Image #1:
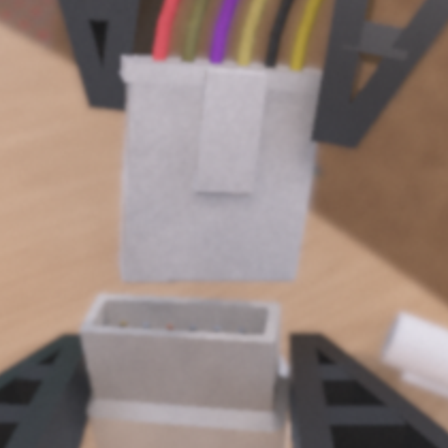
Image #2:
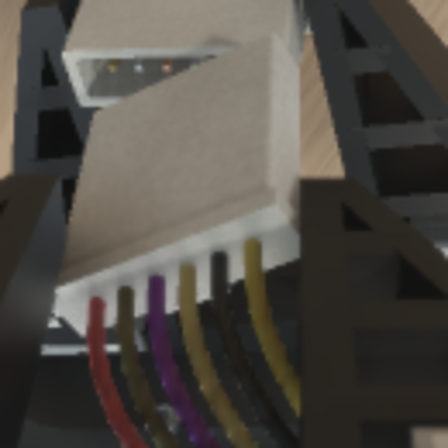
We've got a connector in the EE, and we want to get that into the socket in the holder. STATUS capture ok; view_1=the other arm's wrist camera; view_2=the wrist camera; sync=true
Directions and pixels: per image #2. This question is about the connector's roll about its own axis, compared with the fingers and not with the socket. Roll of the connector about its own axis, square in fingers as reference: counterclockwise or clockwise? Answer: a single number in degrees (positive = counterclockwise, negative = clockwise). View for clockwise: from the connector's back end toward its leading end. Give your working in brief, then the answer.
Across its leading end, its midline runs from [107, 130] to [288, 50]
Square in the fingers, that would run from [89, 90] to [300, 92]
So it's rolled about 29° counterclockwise
Answer: 29

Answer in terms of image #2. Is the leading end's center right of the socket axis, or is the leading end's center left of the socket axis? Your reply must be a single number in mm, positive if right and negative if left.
2.0

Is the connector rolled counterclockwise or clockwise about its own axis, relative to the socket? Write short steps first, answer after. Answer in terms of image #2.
Across its leading end, its midline runs from [107, 130] to [288, 50]
Matched to the socket, that would run from [91, 101] to [300, 81]
So it's rolled about 21° counterclockwise
Answer: counterclockwise

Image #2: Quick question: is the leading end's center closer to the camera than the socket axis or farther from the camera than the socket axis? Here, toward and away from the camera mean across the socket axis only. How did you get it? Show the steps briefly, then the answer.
Image #2: leading end at [194, 91], socket at [177, 77]
Image #1: leading end at [207, 272], socket at [180, 316]
Let g be the gap along the axis, d the offset away from image #2's camera, and s the offset to the right in image #2
s ≈ 2.0 mm
In image #2 it looks 0.9 mm out along the axis: 0.72 g + 0.7 d - 0.01 s = 0.9
In image #1 it looks 4.9 mm out along the axis: 0.82 g - 0.46 d - 0.34 s = 4.9
Solving: g = 4.8 mm, d = -3.6 mm
Answer: closer

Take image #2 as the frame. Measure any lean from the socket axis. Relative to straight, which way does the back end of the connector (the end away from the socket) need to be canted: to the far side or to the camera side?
Far side

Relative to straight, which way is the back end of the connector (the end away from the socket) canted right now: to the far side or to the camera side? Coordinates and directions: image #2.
Camera side
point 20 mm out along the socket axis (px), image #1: [165, 163]
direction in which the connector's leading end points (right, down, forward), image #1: [-0.12, 0.84, 0.53]
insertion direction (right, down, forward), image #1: [0.02, 0.78, 0.63]
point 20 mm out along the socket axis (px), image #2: [139, 228]
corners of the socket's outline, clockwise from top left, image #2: [74, 59], [274, 54], [282, 95], [88, 98]
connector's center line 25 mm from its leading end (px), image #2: [172, 274]
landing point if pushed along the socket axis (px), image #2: [202, 58]
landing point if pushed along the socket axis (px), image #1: [209, 305]

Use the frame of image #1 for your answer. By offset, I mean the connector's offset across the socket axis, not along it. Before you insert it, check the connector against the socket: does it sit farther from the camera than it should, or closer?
Farther

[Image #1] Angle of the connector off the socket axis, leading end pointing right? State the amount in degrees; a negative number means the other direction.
-9
